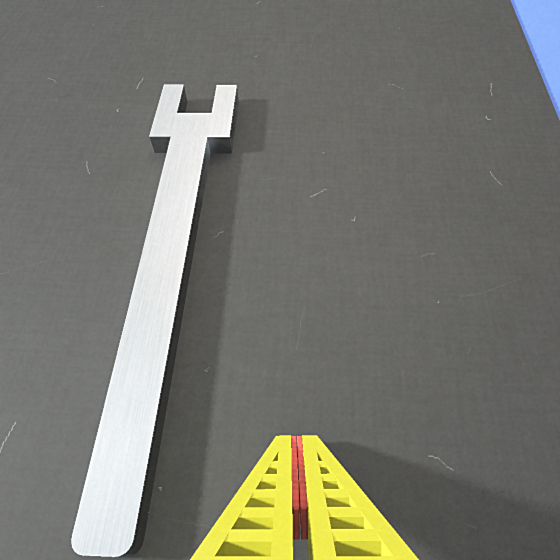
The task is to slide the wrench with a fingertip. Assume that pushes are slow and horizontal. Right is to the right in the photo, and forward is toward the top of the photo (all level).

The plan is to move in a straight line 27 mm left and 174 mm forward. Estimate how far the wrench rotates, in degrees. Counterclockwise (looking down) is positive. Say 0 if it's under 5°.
0

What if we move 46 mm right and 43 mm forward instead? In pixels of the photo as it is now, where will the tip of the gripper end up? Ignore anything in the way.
(427, 317)
